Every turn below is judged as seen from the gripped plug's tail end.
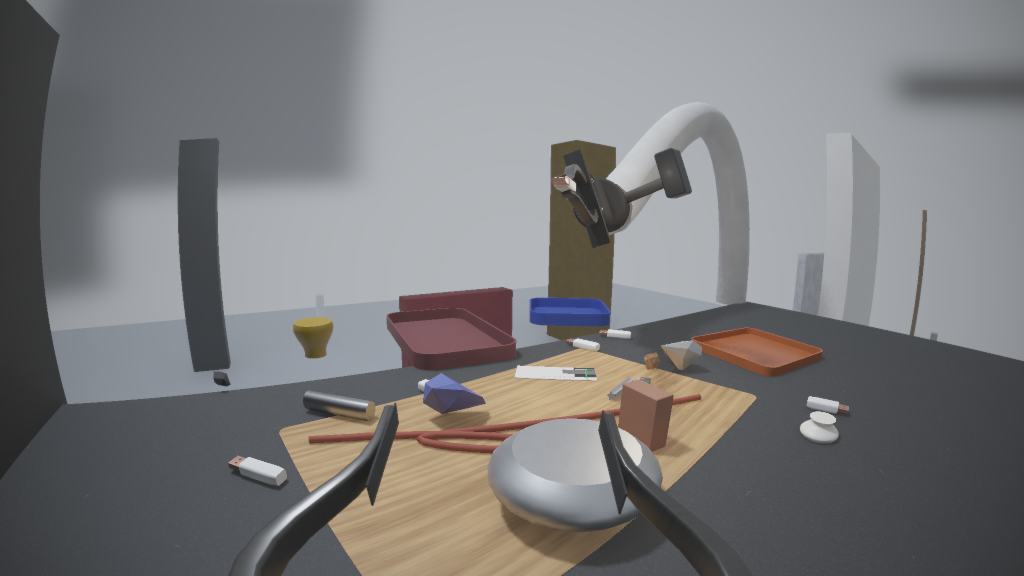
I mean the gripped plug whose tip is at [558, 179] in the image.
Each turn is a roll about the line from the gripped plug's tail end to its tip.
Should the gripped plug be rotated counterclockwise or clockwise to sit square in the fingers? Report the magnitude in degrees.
clockwise, 15°
